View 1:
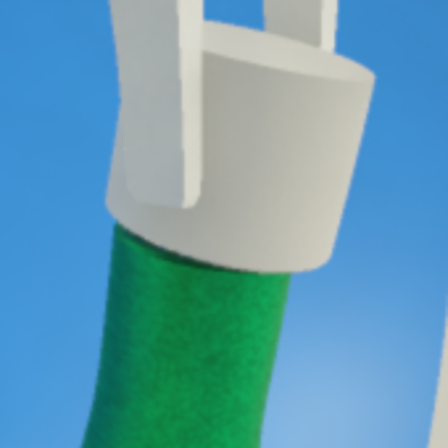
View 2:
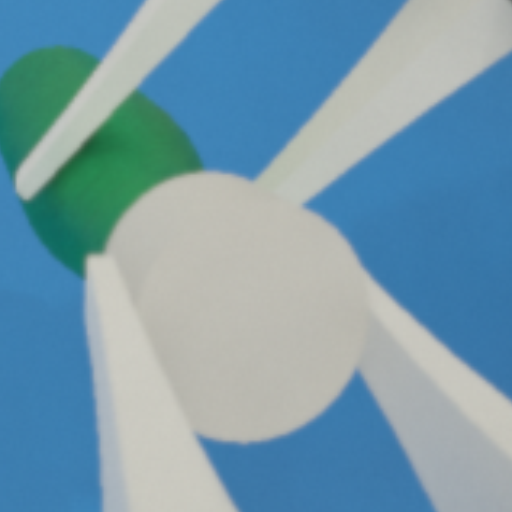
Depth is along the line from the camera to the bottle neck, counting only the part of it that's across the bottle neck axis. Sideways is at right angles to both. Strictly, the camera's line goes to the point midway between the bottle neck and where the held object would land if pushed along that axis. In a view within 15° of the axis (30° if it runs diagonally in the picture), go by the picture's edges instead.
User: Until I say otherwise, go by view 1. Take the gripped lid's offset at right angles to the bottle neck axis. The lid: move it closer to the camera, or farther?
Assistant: Farther

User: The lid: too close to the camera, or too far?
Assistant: Too close

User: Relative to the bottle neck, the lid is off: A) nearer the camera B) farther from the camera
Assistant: A

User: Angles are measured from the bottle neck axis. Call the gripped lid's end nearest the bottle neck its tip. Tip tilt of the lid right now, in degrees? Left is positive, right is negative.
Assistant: +4.3°

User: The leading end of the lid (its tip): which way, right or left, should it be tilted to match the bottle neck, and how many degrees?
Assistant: Right, 4.3°

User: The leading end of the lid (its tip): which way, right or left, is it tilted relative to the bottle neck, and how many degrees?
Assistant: Left, 4.3°

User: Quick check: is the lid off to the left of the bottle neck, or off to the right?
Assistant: It's off to the right.

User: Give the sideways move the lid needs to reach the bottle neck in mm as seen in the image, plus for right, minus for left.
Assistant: -1.3 mm

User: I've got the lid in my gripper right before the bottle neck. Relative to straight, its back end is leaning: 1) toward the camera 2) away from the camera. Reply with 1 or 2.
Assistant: 1
